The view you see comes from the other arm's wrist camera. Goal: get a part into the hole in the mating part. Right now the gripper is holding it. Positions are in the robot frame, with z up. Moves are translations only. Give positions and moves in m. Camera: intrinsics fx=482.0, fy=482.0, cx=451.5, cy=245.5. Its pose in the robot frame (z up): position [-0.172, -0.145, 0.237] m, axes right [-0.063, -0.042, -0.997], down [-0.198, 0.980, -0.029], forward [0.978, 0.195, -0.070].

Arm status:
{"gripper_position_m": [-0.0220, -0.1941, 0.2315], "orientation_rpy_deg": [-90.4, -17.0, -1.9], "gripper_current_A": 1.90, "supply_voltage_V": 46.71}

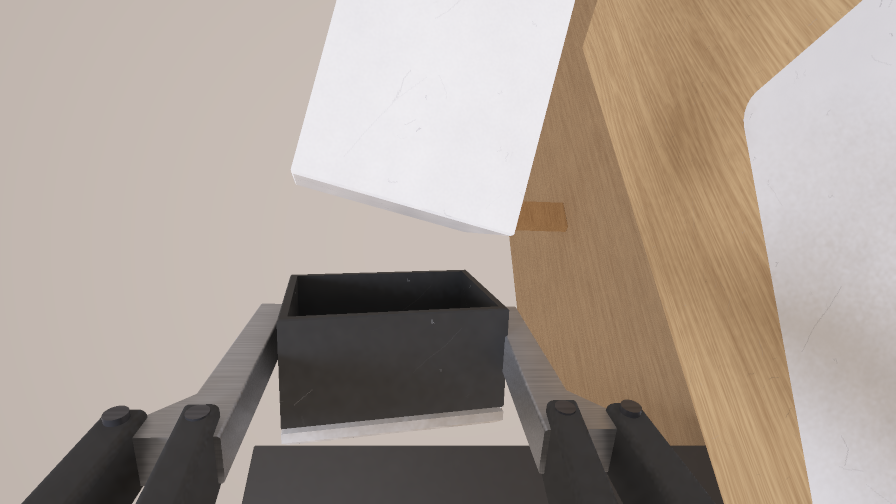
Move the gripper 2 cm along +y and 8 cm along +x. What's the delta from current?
[0.0800, 0.0200, 0.0000]
